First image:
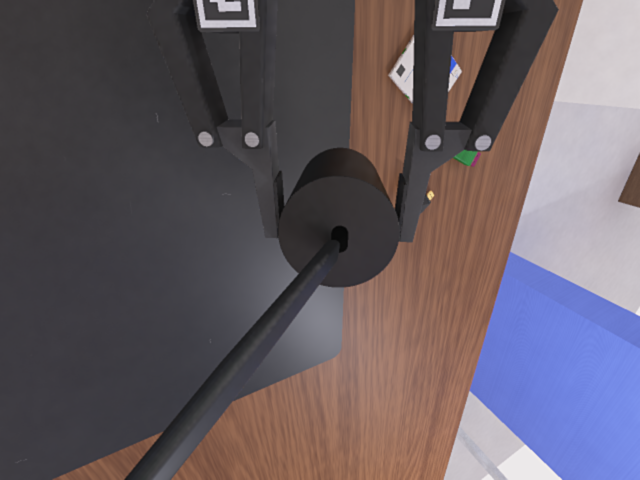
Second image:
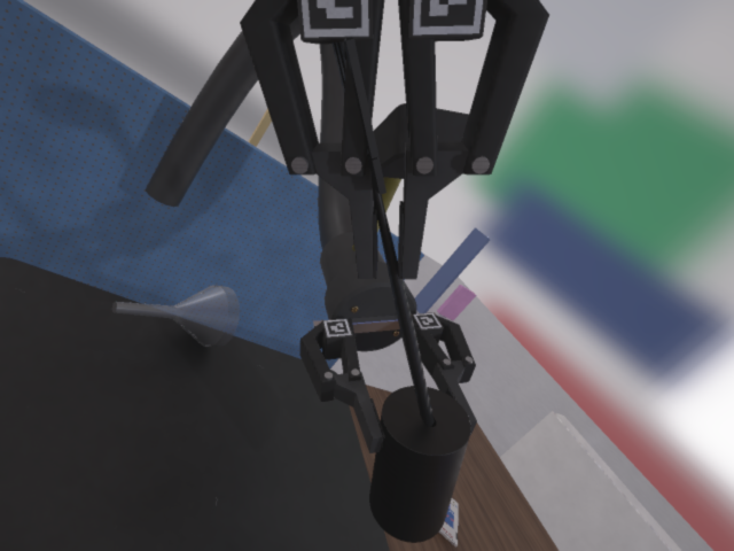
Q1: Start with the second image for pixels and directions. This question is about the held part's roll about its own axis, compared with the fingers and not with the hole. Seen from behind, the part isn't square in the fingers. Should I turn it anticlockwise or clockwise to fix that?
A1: clockwise
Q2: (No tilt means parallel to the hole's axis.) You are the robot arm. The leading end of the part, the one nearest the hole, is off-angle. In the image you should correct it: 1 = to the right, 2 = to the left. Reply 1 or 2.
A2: 2
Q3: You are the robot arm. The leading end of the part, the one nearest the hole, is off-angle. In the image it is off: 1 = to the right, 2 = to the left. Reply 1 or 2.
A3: 1
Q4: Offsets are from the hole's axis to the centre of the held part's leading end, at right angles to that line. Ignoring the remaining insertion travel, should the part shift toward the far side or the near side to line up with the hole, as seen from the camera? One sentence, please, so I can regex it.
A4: It should shift toward the far side.
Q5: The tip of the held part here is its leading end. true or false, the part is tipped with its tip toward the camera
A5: false
